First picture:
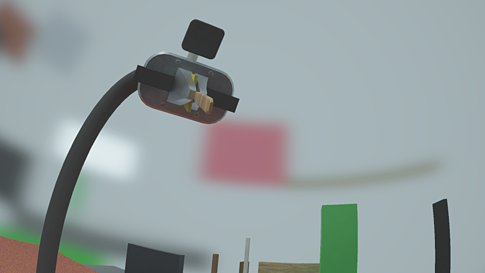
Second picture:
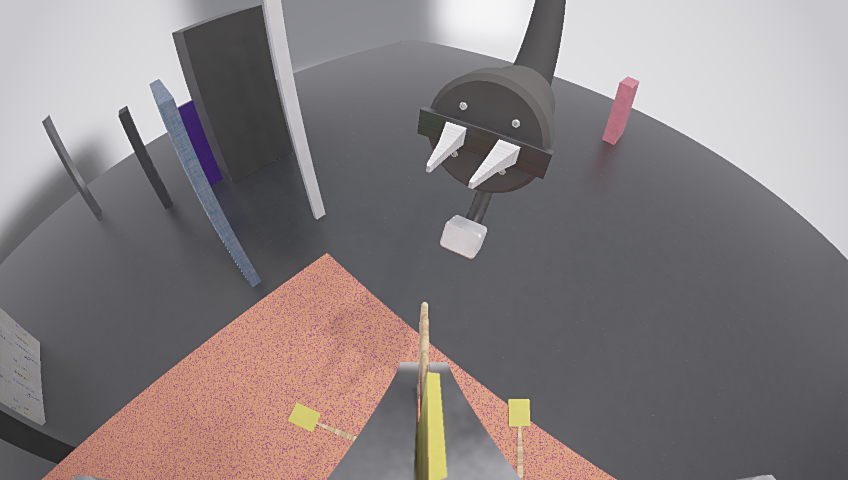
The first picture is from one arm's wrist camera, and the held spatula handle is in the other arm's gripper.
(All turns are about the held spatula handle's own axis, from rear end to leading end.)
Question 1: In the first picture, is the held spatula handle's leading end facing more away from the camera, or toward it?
toward
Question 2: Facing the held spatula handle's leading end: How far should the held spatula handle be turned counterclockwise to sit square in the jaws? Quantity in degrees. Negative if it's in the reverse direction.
-8
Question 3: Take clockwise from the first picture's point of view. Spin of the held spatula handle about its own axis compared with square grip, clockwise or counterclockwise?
counterclockwise
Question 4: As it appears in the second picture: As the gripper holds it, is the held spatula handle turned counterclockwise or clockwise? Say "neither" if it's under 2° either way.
clockwise
